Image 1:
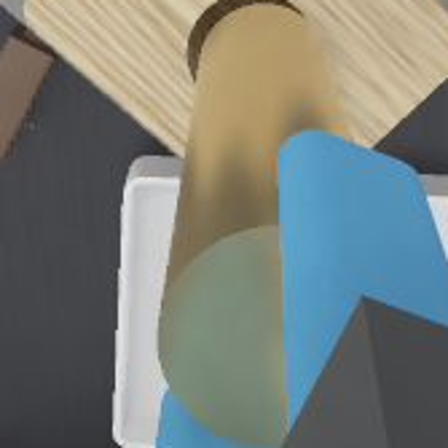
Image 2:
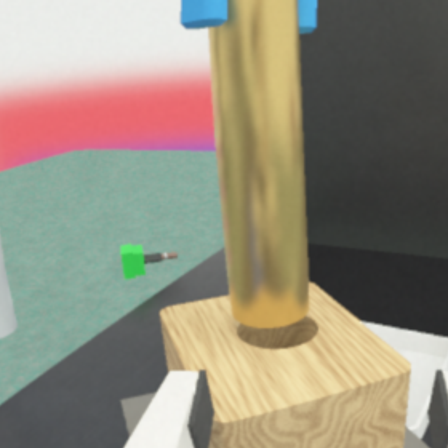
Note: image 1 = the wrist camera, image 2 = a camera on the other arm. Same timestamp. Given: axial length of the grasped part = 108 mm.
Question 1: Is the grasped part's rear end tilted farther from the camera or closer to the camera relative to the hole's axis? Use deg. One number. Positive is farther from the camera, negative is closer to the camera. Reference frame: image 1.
-2.7
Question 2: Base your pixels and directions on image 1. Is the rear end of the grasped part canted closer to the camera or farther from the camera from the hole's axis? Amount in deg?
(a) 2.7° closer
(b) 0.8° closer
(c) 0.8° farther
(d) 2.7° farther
a
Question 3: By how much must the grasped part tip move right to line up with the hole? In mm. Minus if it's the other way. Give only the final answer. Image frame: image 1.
-2.5
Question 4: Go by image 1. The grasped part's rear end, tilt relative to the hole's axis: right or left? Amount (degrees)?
right, 0.6°
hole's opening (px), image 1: [252, 54]
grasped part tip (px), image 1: [263, 66]
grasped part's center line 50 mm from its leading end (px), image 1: [269, 149]
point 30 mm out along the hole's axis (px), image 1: [252, 102]
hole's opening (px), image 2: [277, 328]
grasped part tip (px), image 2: [270, 308]
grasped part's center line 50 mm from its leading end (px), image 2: [261, 174]
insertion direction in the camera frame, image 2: [0.00, 0.93, 0.36]
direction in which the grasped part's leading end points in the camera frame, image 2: [0.03, 0.92, 0.39]
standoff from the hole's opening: 8.0 mm
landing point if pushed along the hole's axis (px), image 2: [271, 327]
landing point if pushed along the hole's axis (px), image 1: [263, 54]
